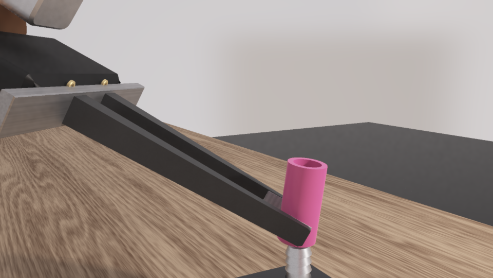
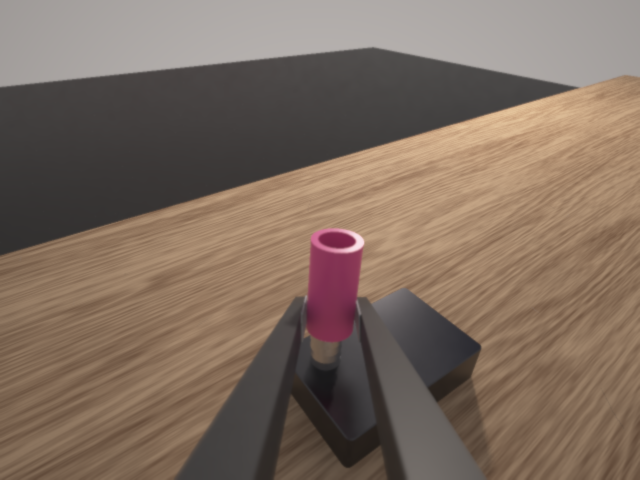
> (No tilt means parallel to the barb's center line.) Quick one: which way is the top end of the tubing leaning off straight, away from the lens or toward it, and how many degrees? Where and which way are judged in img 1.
Toward the lens, 2°
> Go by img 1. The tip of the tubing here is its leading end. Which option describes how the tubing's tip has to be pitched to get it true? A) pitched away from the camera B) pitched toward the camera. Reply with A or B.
B
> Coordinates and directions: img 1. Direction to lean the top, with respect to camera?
Away from the camera.
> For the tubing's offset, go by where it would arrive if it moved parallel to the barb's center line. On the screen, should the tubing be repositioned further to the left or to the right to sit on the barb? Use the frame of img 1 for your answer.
It should be repositioned further to the right.
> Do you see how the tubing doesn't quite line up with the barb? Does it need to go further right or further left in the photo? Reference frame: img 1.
It needs to go further right.
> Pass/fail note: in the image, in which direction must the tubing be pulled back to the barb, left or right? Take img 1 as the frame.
Right
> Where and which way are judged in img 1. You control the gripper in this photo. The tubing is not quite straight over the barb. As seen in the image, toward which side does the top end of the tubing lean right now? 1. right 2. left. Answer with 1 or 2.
1
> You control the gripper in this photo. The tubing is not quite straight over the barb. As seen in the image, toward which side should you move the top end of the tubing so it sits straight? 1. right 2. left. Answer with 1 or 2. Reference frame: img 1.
2
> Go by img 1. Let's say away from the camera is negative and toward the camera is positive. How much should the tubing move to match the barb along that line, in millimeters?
-0.9 mm
